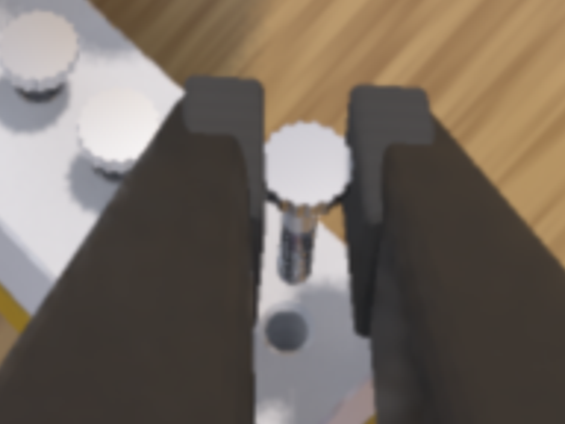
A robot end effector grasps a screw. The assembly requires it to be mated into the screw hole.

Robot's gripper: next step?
Swing the screw's back end 2 degrees right and 3 degrees towards the camera, pivoting on its tip. Shift the screw 2.2 mm towards the camera. Then guide it straight in.
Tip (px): (293, 269)
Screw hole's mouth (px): (287, 328)
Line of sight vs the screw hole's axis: 23 degrees
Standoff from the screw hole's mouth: 6.7 mm
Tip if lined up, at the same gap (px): (293, 296)
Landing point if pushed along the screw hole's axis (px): (287, 302)
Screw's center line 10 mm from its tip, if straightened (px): (304, 216)
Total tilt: 4 degrees
